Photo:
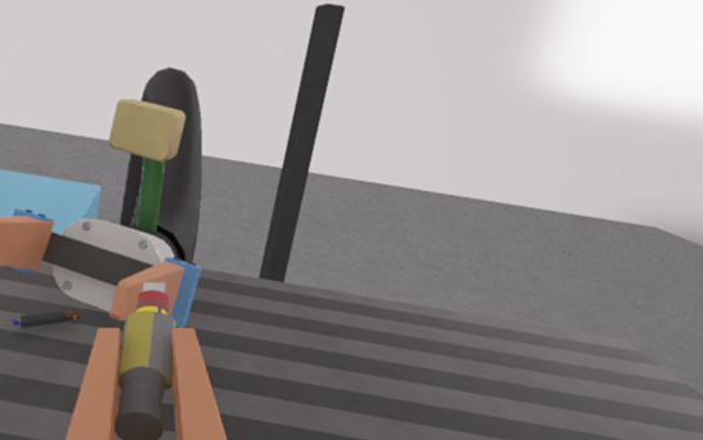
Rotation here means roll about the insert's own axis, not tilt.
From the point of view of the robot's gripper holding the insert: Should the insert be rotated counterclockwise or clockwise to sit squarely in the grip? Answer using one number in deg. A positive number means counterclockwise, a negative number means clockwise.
0
